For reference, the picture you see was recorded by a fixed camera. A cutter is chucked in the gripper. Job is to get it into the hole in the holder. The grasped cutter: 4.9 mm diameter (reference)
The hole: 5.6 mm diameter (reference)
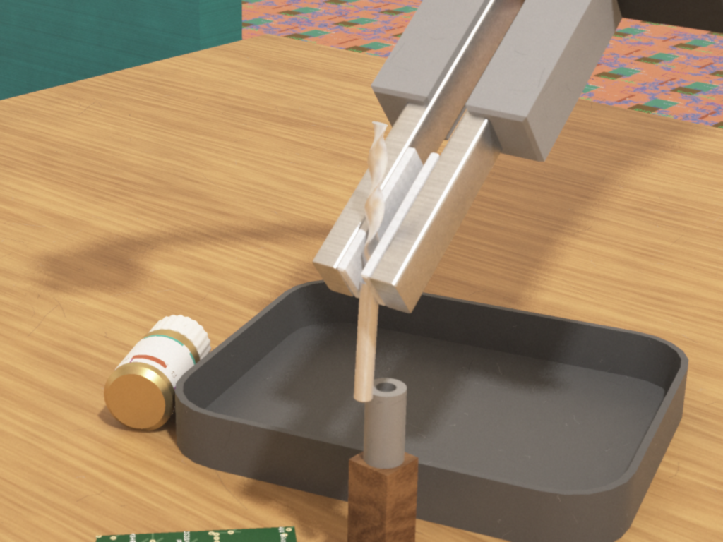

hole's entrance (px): (385, 387)
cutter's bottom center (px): (363, 399)
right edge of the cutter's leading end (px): (370, 399)
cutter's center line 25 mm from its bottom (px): (368, 309)
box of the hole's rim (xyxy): [375, 382, 396, 392]
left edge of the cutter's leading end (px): (355, 398)
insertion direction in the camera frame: [-0.02, 0.92, 0.38]

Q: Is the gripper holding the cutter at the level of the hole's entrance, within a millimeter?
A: yes
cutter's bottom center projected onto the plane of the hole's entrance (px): (363, 400)

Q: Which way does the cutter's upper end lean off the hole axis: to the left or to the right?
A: right

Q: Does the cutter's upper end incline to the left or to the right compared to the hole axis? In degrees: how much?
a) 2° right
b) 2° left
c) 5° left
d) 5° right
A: a

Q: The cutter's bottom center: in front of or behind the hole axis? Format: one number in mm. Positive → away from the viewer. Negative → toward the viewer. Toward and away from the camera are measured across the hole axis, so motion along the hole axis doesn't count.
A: -7.9

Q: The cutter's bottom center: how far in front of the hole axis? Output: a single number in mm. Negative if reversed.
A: 7.9

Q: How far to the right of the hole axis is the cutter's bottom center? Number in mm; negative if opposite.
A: -5.9

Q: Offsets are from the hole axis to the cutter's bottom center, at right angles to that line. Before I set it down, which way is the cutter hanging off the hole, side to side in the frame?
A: Left

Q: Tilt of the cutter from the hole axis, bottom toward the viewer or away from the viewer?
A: toward

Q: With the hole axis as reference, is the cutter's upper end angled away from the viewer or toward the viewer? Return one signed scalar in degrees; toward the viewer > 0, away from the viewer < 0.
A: -3
